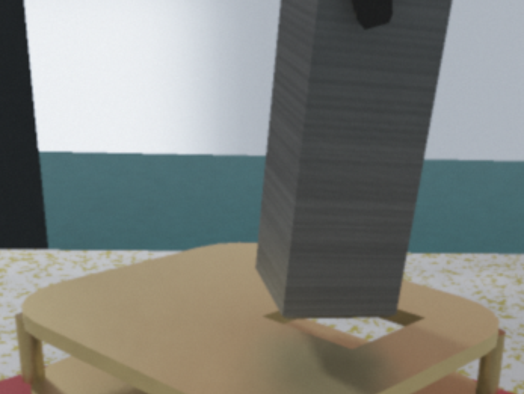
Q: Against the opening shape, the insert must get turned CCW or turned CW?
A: CCW
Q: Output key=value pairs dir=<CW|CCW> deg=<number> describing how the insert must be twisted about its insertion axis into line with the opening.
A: dir=CCW deg=31
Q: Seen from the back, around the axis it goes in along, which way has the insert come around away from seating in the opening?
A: Clockwise
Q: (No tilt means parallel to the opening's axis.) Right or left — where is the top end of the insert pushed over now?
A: It is pushed over to the right.
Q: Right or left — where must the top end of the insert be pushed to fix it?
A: It must be pushed to the left.
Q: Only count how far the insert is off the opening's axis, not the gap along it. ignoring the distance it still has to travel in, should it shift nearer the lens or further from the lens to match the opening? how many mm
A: further from the lens, 5.2 mm
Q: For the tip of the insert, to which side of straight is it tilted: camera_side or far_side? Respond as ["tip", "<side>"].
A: ["tip", "far_side"]
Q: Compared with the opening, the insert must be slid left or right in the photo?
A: Right
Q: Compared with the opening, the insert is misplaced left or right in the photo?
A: Left
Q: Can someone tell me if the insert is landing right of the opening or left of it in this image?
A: It's landing left of it.
